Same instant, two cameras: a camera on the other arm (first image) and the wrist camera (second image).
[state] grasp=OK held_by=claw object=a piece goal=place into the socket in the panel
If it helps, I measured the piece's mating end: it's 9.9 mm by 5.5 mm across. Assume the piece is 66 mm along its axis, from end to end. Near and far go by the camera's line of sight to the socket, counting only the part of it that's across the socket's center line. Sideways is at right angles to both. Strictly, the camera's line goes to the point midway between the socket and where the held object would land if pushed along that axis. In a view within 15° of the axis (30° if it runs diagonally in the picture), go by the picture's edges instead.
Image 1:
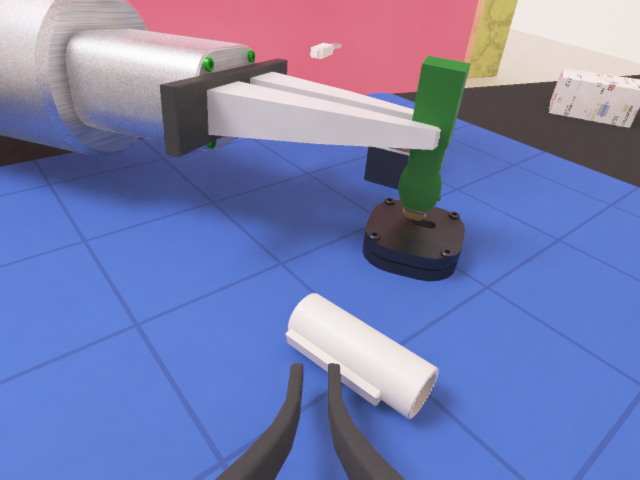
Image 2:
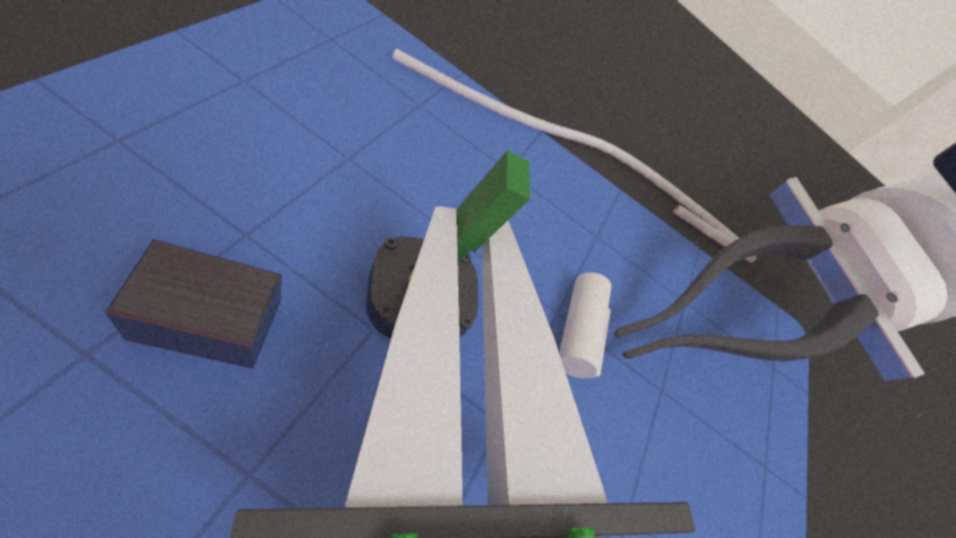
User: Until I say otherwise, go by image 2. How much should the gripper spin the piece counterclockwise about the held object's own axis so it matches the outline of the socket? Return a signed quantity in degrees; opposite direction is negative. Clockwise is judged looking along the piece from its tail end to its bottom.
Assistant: 6

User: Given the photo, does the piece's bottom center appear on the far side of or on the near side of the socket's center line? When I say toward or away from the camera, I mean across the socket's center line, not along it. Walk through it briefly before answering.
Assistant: Image 2: bottom at [414, 283], socket at [417, 274]
Image 1: bottom at [413, 216], socket at [424, 223]
Let g be the gap along the axis, d the offset away from image 2's camera, and s the offset to the right in image 2
s ≈ 0.5 mm
In image 2 it looks -3.5 mm out along the axis: 0.55 g + 0.84 d = -3.5
In image 1 it looks 2.2 mm out along the axis: 0.86 g - 0.2 d - 0.47 s = 2.2
Solving: g = 1.6 mm, d = -5.2 mm
Answer: Near side

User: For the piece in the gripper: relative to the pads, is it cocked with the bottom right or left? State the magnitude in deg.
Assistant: 16 degrees left

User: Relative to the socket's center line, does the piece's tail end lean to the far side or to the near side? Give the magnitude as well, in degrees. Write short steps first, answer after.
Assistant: If it were straight, the piece would be seen about 32° from end-on
It's seen about 37° from end-on
Its tail end leans 37 - 32 = 5° to the far side, so its bottom points to the near side
Answer: 5 degrees to the far side

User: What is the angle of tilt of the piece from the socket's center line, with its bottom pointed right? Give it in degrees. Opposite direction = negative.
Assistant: -9

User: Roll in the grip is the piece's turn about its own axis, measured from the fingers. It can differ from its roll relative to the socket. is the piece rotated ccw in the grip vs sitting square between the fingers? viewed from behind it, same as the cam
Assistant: no

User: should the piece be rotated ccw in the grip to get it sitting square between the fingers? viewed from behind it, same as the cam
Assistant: yes
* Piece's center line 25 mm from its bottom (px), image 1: [423, 167]
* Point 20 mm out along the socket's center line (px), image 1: [433, 181]
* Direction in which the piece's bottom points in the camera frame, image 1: [-0.01, 0.71, 0.71]
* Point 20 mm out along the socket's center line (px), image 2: [432, 246]
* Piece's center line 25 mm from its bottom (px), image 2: [445, 250]
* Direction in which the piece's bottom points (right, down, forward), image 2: [-0.52, 0.46, 0.72]
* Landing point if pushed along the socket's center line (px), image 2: [413, 285]
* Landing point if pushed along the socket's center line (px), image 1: [413, 219]

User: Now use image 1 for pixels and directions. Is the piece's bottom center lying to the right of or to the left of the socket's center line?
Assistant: Left

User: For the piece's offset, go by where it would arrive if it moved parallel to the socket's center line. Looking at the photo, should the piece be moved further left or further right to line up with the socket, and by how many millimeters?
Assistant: Further right, 4.9 mm
